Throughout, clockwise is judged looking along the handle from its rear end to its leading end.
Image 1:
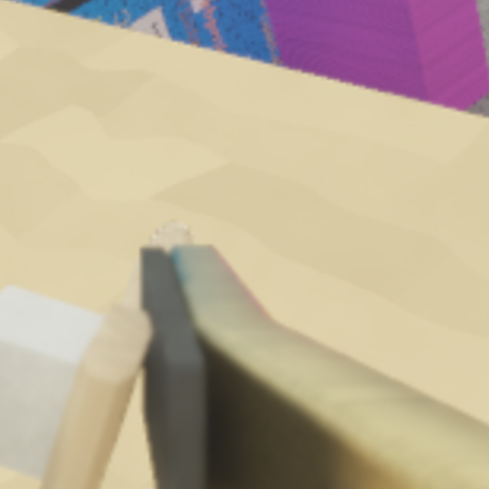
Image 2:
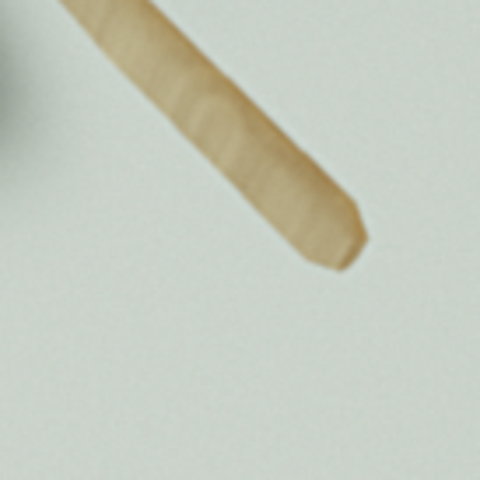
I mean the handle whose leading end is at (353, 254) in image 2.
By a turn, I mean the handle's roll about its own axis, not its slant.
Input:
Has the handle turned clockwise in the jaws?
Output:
Yes
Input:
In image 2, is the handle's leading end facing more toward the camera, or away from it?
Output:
Toward
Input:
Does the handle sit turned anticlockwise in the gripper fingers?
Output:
No
